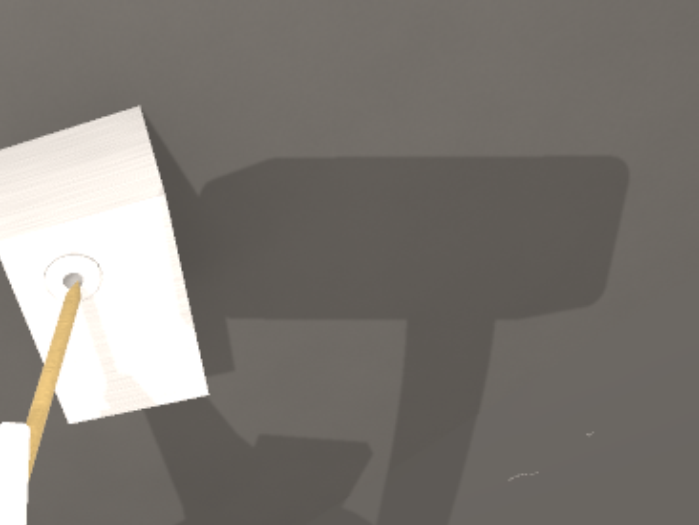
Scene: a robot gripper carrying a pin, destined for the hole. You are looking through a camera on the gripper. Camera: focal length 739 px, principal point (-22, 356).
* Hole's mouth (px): (73, 281)
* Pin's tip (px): (77, 281)
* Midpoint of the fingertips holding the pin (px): (13, 461)
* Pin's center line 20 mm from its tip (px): (54, 359)
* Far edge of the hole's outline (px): (74, 289)
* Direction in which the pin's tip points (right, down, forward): [0.27, -0.68, 0.68]
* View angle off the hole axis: 37°

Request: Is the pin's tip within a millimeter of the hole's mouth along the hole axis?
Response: Yes
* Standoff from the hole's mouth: 0.0 cm
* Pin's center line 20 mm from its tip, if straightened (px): (85, 359)
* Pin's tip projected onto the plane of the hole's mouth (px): (77, 281)
